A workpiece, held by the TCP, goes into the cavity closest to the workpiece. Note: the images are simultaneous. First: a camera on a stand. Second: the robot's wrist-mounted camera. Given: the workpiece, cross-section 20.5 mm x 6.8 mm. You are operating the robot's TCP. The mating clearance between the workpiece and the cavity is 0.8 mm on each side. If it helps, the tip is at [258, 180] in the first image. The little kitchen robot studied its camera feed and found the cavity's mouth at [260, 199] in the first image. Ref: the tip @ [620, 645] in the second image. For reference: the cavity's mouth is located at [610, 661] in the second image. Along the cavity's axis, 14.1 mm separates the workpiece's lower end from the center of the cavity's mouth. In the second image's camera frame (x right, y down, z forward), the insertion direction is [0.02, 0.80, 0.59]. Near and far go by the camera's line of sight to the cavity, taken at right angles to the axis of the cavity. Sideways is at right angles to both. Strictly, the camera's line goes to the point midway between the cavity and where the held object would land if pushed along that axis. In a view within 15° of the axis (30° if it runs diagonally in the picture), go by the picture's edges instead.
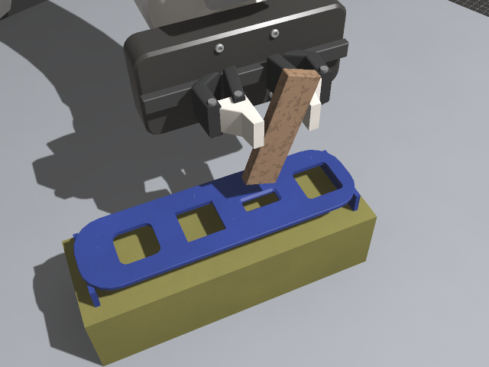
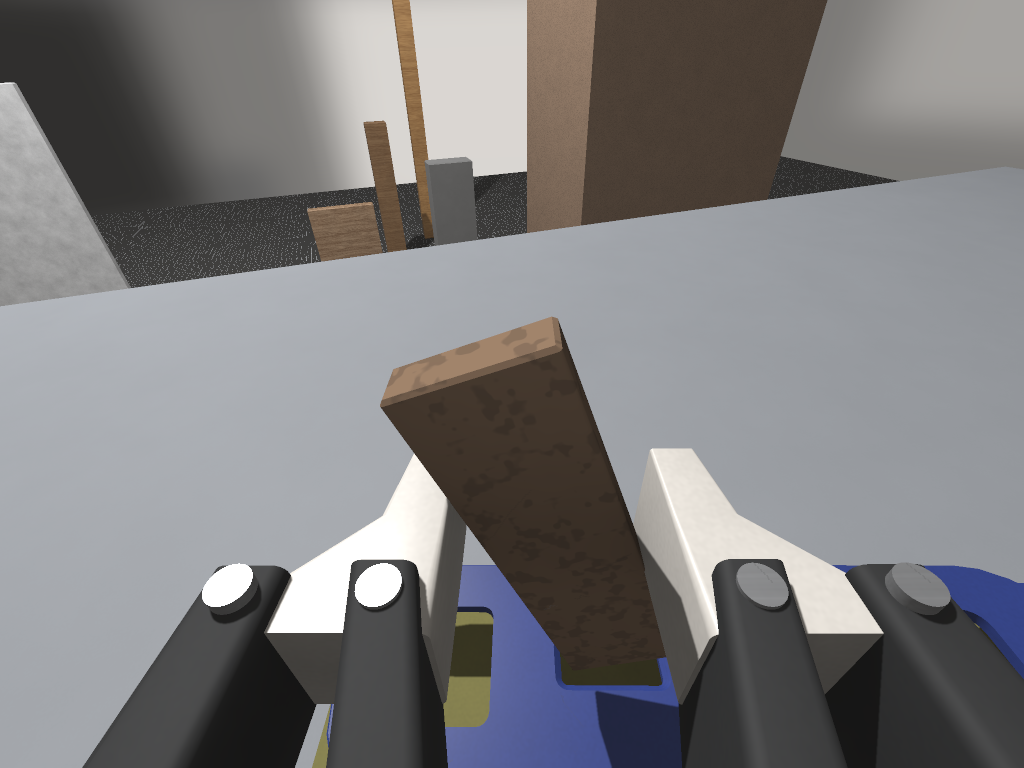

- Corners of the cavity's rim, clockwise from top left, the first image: [240, 200], [273, 189], [279, 198], [246, 210]
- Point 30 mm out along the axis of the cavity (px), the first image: [260, 165]
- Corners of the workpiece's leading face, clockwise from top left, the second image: [572, 638], [666, 623], [674, 654], [575, 668]
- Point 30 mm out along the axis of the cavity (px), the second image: [628, 589]
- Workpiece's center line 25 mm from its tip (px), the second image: [587, 583]
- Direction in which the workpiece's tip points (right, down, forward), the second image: [0.36, 0.75, 0.56]
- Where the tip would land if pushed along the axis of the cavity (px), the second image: [612, 675]
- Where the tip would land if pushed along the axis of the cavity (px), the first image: [258, 196]
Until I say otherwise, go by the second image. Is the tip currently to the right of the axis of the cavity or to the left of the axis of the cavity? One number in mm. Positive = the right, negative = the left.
+1
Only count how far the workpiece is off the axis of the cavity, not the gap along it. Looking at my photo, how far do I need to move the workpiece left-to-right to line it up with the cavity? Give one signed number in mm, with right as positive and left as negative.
-1 mm
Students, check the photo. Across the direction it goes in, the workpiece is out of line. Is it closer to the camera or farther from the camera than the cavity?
Closer
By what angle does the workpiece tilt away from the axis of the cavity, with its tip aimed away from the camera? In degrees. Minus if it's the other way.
+9
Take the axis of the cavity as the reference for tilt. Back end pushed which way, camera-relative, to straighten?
Away from the camera.
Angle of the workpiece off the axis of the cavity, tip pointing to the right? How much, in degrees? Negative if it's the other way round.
+18
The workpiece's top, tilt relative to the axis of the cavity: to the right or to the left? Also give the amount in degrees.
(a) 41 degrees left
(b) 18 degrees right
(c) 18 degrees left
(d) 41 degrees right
c
